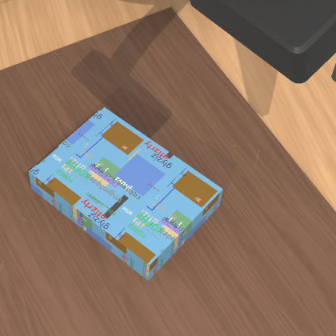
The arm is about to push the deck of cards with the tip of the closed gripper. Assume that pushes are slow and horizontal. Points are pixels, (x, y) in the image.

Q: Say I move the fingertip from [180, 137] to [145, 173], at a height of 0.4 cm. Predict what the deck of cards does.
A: It slides along with almost no turn.
